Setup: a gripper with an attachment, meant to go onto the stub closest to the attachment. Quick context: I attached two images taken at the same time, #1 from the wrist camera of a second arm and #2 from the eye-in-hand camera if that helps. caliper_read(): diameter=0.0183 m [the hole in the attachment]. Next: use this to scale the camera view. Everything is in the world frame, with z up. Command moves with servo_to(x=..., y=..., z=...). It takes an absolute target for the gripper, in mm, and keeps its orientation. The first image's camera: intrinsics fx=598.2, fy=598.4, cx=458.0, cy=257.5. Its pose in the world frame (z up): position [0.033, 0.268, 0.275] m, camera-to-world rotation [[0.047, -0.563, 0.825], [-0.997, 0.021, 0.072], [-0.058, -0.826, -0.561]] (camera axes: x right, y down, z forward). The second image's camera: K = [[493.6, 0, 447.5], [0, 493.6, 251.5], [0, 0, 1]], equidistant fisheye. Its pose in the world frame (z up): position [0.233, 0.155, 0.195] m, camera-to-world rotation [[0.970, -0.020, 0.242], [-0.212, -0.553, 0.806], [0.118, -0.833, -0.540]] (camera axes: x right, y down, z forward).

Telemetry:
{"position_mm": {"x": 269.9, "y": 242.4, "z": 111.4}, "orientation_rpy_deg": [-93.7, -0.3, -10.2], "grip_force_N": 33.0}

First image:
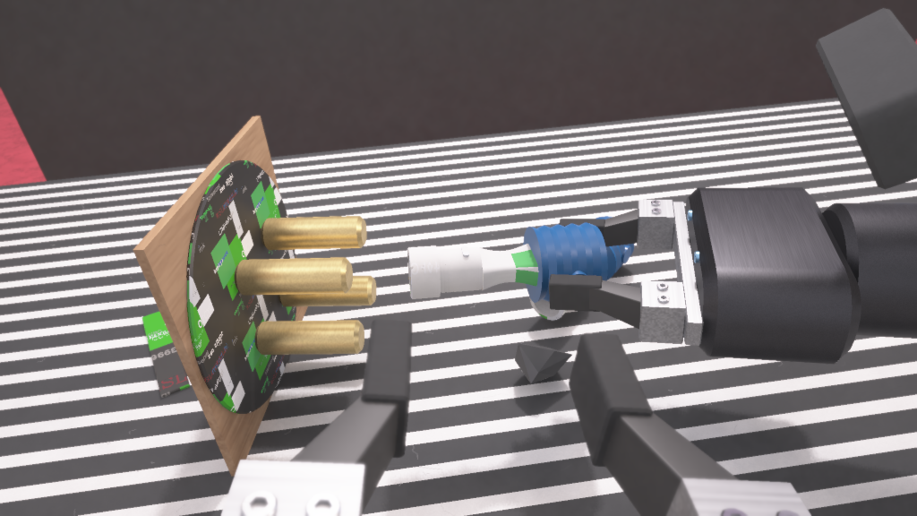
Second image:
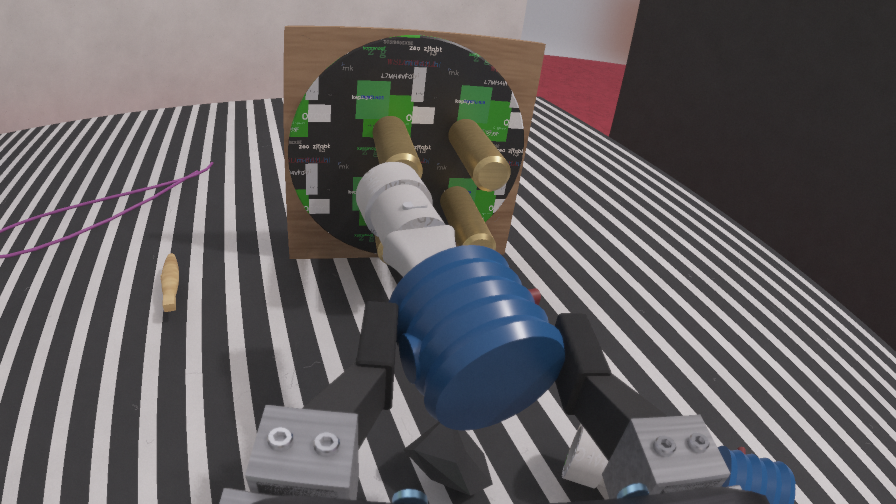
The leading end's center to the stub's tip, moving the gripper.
servo_to(x=280.0, y=273.8, z=103.8)
